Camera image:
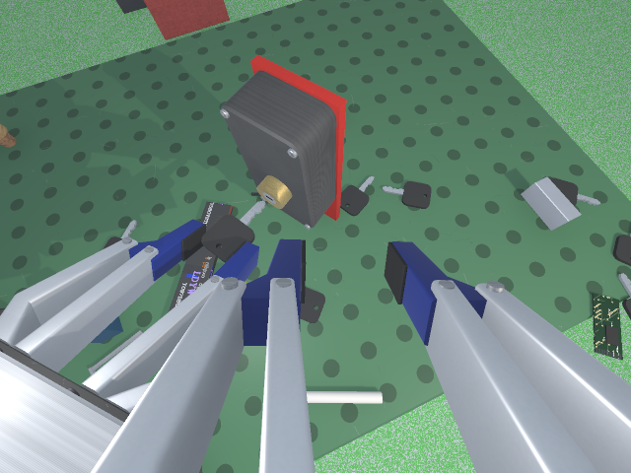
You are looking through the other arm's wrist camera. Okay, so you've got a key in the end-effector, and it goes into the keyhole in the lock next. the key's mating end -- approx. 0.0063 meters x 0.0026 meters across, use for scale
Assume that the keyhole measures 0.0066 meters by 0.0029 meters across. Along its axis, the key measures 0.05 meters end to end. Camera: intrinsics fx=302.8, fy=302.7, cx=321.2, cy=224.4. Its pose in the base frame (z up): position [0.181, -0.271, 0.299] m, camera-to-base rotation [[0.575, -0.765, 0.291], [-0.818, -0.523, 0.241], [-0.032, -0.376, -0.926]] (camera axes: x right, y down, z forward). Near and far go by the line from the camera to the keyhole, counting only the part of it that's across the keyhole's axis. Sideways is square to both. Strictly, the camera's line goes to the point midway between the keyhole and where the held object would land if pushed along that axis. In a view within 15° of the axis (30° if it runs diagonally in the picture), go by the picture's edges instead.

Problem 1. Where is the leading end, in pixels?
(264, 202)
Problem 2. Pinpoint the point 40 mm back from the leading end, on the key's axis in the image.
(223, 242)
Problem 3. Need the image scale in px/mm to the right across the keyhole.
1.4
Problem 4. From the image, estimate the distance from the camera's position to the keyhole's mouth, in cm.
22.3 cm
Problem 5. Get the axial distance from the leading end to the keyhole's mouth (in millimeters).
4.8 mm
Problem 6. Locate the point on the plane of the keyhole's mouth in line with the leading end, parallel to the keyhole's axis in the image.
(268, 197)
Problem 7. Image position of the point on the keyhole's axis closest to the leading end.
(265, 203)
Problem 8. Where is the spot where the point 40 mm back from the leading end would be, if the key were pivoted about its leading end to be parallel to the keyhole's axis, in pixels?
(227, 246)
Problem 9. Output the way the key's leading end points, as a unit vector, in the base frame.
[0.99, -0.03, -0.11]
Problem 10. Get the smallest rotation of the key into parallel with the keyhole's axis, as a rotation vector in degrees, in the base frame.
[0, -6, 2]
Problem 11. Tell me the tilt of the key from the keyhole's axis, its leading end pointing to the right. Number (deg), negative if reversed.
4
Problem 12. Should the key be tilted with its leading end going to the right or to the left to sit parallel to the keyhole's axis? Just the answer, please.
left
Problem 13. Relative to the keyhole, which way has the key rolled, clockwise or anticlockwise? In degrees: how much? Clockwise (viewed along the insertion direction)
Hard to tell from this view: probably between 40 degrees clockwise and 12 degrees anticlockwise. I'd look again from closer, or from another side.
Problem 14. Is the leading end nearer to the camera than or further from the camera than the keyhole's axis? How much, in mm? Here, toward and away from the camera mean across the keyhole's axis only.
Hard to tell from this view: probably between 5.0 mm nearer and 8.0 mm further. I'd look again from closer, or from another side.
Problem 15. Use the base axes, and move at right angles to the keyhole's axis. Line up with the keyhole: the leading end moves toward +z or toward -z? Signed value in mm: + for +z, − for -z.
-1.2
